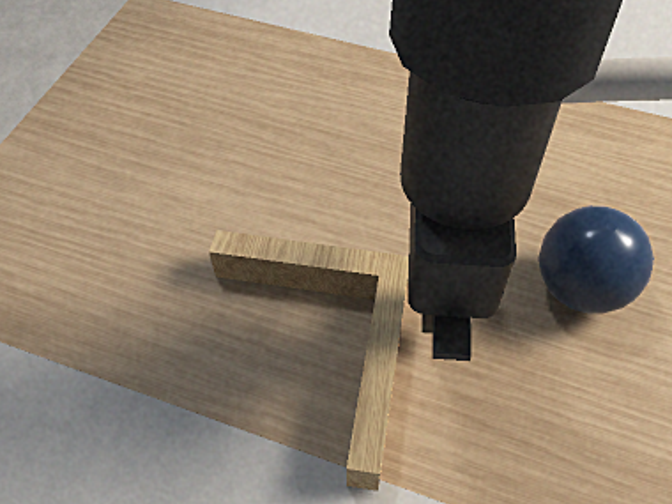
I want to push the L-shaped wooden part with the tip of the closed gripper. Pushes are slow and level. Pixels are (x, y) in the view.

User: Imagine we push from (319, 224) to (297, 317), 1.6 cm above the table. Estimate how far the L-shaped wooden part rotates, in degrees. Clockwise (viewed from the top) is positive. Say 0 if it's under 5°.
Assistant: -22
